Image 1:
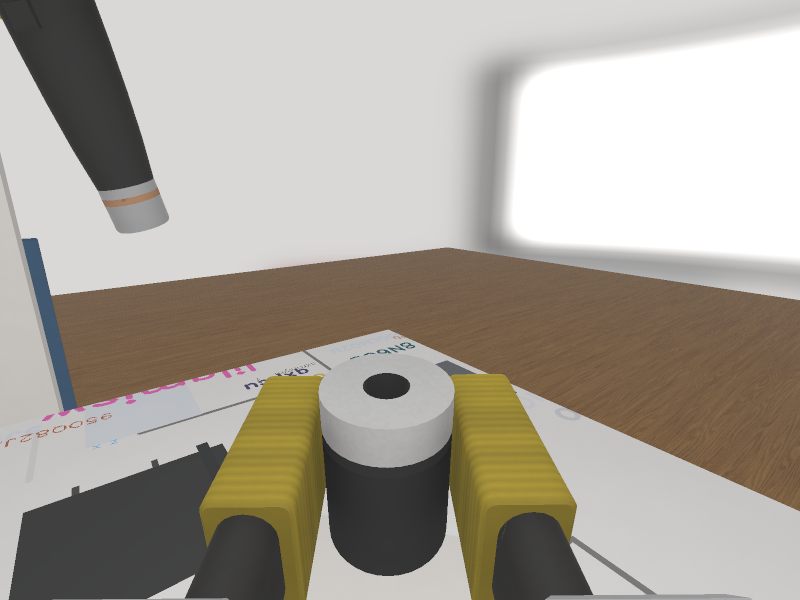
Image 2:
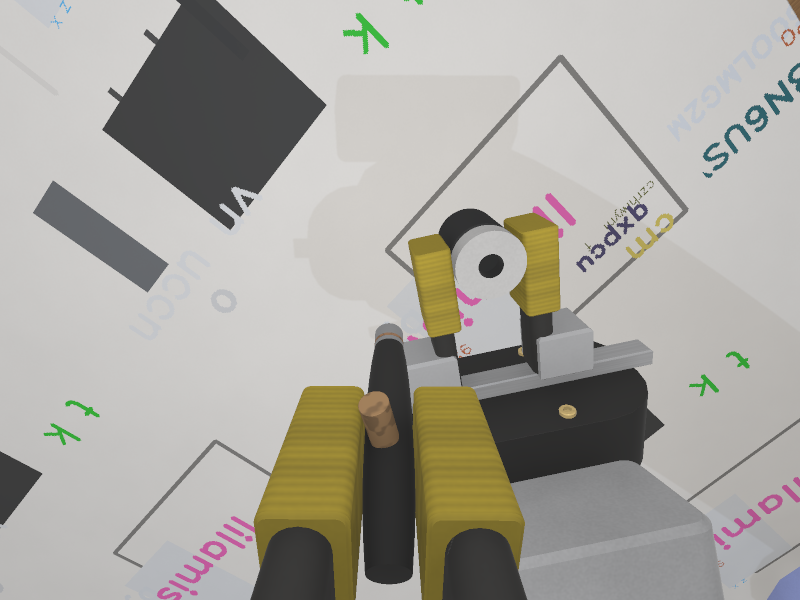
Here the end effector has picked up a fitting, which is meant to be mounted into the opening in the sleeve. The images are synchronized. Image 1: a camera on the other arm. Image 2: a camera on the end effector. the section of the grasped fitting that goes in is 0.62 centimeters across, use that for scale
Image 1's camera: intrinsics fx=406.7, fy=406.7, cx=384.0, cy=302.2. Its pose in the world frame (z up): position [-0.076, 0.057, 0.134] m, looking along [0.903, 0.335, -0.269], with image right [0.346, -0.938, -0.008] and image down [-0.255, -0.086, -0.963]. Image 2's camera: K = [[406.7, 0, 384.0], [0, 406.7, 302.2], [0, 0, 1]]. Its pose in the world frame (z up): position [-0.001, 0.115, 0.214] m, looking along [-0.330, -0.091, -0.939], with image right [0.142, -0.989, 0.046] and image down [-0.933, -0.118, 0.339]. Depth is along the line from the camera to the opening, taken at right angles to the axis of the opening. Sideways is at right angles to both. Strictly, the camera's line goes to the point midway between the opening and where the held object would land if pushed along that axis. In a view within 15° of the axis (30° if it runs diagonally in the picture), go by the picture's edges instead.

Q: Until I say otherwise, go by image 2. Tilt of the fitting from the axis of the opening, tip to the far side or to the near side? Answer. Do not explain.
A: near side

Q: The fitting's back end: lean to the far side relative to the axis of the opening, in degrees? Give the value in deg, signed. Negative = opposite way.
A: 7.4

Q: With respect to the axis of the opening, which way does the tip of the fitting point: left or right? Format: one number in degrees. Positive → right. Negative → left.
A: 8.3
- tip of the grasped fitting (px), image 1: (144, 224)
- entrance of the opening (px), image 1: (386, 385)
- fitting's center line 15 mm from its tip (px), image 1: (86, 94)
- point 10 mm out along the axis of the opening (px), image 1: (385, 324)
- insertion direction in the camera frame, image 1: [0.01, 0.93, 0.36]
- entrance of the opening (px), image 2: (491, 266)
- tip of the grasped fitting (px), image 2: (389, 333)
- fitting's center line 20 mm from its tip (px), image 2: (388, 403)
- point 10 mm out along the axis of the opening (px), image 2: (503, 280)
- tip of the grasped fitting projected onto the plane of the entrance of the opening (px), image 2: (382, 290)
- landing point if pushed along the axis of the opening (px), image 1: (180, 387)
